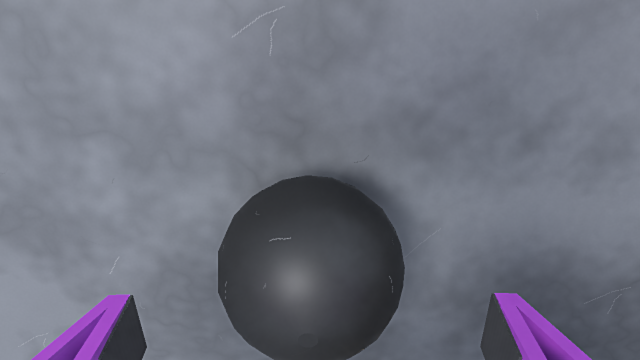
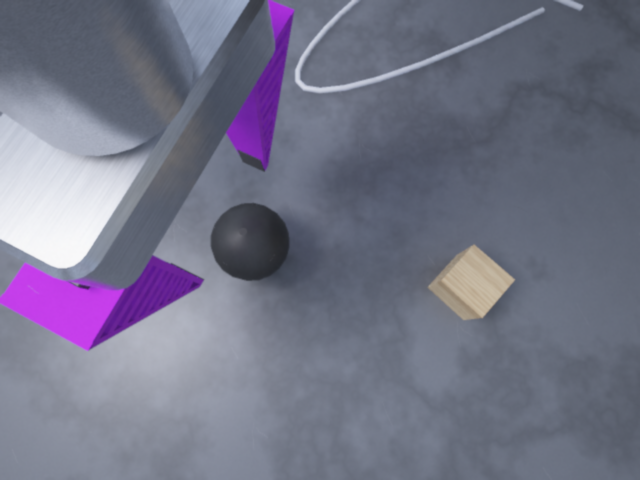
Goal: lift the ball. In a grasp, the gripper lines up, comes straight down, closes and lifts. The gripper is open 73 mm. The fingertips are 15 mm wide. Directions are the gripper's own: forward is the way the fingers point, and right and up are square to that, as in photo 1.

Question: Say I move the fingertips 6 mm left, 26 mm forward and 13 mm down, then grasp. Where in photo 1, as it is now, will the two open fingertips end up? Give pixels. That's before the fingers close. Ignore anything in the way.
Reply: (160, 285) and (427, 284)

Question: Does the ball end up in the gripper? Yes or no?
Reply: Yes

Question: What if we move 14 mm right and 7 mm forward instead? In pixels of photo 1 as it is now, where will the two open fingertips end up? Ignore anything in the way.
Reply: (211, 298) and (538, 297)

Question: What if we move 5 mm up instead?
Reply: (136, 305) and (488, 304)

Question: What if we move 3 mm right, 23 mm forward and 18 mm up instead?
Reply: (169, 194) and (479, 192)

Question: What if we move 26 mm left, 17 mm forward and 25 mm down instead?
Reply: (85, 343) and (356, 342)

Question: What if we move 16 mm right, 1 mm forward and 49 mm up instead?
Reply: (182, 99) and (634, 94)

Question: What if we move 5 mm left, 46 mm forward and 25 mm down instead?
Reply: (189, 272) and (416, 271)

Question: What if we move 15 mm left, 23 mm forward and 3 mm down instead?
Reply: (115, 262) and (398, 261)
